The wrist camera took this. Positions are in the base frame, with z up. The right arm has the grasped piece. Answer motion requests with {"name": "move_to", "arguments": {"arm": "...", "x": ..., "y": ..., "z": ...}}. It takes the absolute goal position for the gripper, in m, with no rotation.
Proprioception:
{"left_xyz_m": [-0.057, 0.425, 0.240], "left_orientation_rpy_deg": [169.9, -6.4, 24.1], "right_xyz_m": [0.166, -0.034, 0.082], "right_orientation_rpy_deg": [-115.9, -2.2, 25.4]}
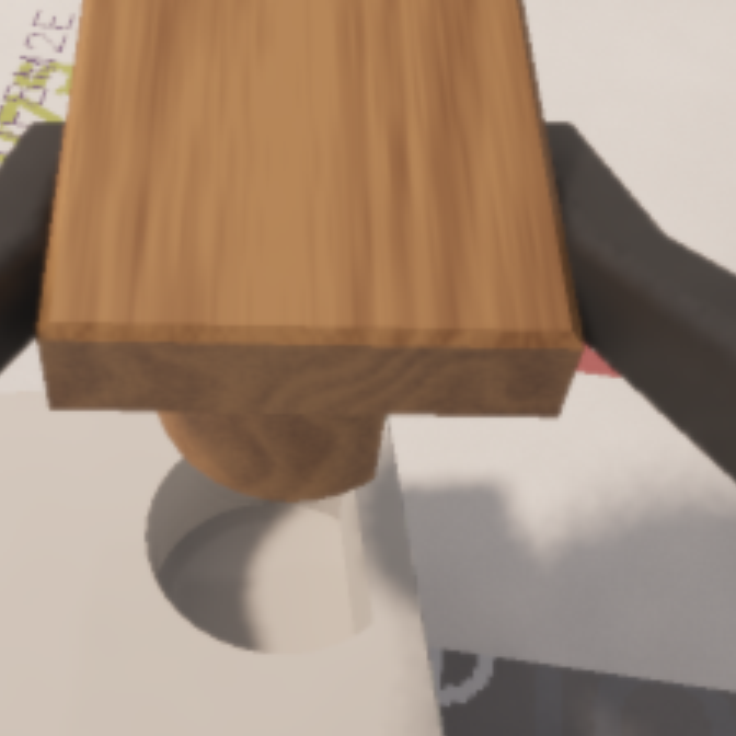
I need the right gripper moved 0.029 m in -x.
{"name": "move_to", "arguments": {"arm": "right", "x": 0.137, "y": -0.034, "z": 0.082}}
